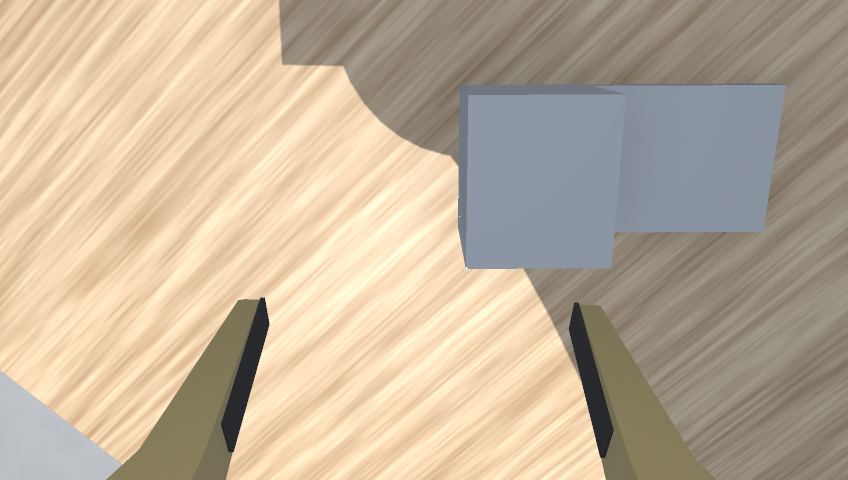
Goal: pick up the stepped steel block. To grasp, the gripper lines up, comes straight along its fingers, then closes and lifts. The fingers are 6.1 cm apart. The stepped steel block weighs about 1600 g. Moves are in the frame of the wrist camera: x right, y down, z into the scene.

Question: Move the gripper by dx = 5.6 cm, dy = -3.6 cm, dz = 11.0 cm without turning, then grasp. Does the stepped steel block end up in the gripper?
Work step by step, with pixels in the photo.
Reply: Open fingertips: (489, 181) and (652, 184)
Their height above the table: 2.9 cm
Way in: a finger hits the stepped steel block at (493, 231).
Answer: No.

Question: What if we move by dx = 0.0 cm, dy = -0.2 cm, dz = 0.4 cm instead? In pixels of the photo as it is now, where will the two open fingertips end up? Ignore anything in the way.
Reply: (272, 297) and (566, 302)

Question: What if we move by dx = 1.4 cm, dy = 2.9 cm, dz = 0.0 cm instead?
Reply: (335, 454) and (638, 459)

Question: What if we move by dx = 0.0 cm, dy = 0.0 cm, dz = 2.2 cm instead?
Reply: (290, 298) and (549, 303)

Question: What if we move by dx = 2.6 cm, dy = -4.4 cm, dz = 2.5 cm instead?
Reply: (403, 115) and (657, 119)

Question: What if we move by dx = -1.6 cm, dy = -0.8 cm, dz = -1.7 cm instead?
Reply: (153, 272) and (503, 278)

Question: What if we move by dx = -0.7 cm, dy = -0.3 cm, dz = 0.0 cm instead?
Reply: (233, 296) and (537, 301)

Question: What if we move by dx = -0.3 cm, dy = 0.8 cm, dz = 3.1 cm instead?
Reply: (285, 326) and (529, 330)
